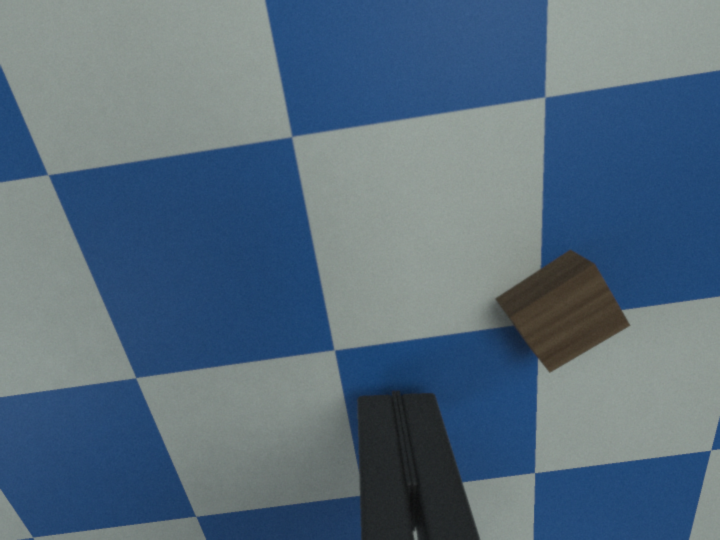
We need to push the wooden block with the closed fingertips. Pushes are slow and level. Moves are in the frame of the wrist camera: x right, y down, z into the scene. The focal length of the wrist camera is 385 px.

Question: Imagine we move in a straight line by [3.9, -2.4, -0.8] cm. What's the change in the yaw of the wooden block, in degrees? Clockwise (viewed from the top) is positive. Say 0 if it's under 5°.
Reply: -43
